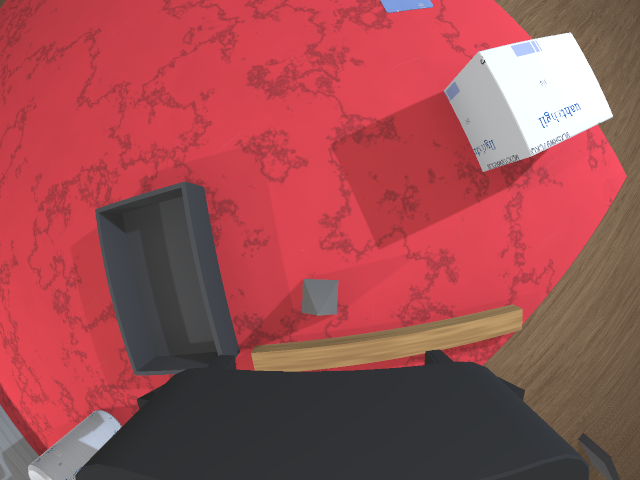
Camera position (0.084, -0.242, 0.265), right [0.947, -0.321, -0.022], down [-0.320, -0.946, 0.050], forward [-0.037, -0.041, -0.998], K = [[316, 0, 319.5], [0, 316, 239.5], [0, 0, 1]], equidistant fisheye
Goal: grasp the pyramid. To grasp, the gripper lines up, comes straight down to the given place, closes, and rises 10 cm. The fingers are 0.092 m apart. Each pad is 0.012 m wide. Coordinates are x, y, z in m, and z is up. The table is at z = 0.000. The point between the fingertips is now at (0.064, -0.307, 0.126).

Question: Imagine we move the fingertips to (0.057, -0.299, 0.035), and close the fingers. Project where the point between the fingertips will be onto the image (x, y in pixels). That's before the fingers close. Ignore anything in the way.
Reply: (316, 307)

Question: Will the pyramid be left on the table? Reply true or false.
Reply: false

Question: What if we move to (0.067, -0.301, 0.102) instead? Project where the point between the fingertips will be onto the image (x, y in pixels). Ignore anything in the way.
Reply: (333, 338)

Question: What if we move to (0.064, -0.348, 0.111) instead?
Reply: (353, 415)

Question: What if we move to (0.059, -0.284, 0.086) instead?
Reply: (309, 305)

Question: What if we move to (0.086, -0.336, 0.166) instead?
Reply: (408, 450)
